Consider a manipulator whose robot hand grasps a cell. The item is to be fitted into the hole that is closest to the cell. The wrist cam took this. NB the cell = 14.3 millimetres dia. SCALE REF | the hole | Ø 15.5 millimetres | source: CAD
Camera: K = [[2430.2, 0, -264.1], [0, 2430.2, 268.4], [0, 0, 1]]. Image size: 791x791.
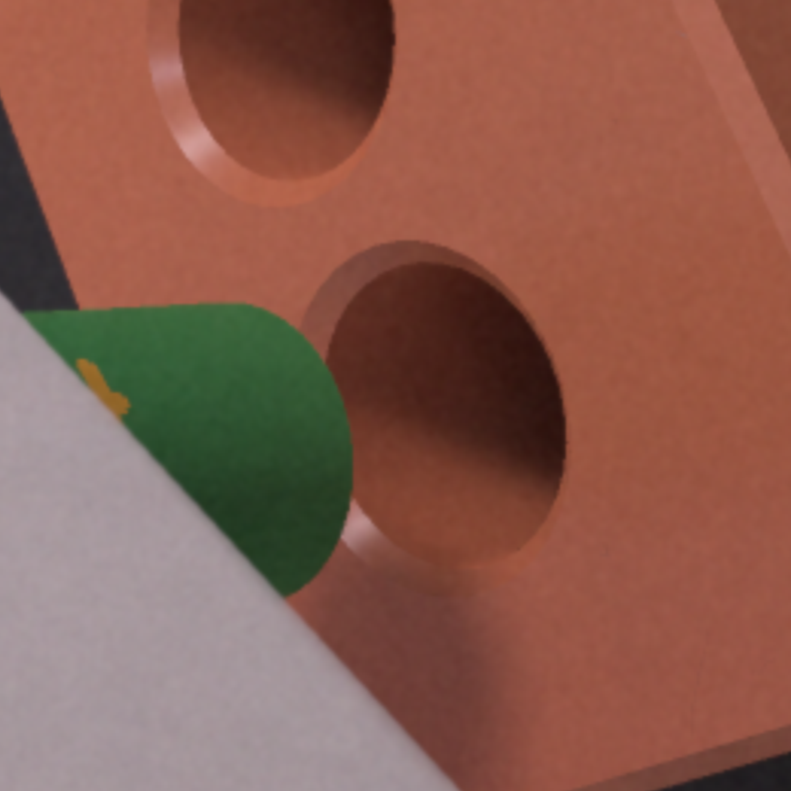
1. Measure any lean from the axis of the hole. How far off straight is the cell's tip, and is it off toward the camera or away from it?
3°, away from the camera
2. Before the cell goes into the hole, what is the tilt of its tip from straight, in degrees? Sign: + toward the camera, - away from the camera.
-3°
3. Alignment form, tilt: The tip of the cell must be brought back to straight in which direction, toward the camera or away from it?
The tip must be brought back 3° toward the camera.
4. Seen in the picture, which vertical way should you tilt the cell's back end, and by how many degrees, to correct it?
Down, 5°
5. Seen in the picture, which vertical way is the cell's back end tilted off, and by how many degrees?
Up, 5°
